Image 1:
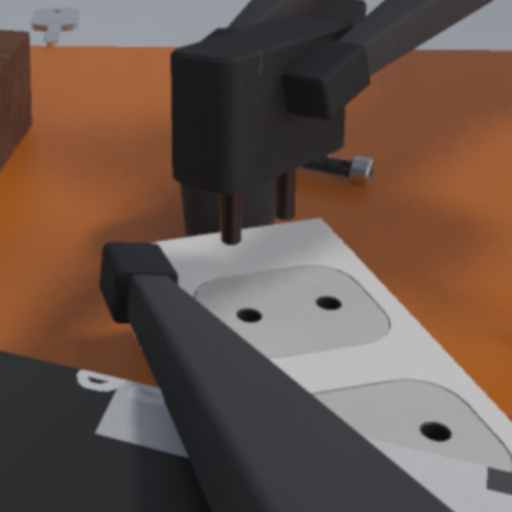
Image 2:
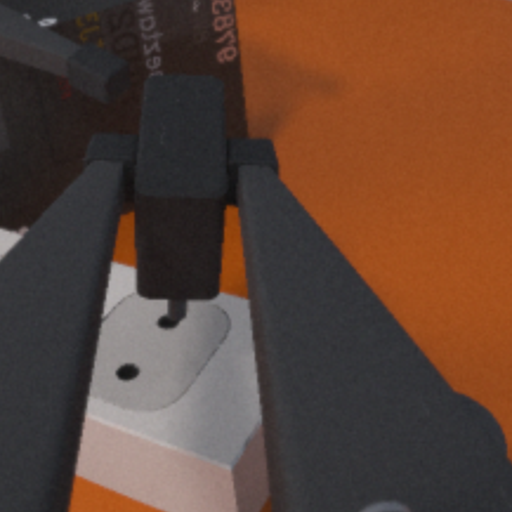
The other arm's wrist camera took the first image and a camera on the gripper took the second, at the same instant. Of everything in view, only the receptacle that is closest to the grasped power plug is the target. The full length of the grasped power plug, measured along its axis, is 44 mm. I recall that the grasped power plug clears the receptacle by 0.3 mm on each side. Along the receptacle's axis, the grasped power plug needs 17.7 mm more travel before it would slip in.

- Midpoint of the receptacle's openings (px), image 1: (289, 309)
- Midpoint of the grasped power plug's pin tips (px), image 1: (258, 230)
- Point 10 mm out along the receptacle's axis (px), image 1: (293, 272)
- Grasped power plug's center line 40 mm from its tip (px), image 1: (261, 56)
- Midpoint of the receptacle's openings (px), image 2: (148, 346)
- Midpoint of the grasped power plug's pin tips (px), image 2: (177, 285)
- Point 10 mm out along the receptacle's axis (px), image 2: (142, 316)
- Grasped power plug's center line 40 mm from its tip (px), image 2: (182, 145)
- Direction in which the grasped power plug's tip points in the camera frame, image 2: [-0.03, 0.82, 0.57]
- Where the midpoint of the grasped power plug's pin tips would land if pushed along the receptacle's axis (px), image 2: (187, 340)
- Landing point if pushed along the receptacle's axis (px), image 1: (252, 294)
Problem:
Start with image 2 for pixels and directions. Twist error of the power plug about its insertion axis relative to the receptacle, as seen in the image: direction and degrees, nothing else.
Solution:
counterclockwise 28.6°
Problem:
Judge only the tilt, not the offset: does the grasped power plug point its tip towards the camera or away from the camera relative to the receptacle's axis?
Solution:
Away
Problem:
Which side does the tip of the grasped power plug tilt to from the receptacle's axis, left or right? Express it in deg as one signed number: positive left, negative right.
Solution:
7.7
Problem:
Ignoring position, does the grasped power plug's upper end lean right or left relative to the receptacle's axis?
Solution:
Right
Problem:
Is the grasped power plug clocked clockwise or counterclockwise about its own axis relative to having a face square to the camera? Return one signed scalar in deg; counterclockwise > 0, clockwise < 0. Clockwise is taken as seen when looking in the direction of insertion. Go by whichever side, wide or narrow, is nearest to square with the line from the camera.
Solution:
0.0
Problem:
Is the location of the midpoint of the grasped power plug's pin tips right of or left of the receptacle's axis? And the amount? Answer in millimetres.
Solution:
Right, 9 mm
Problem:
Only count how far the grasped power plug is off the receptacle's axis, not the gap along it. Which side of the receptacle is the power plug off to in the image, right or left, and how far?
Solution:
Right, 9 mm
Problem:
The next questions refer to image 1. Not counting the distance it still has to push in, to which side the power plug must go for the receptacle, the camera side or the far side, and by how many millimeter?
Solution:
To the camera side, 4 mm.
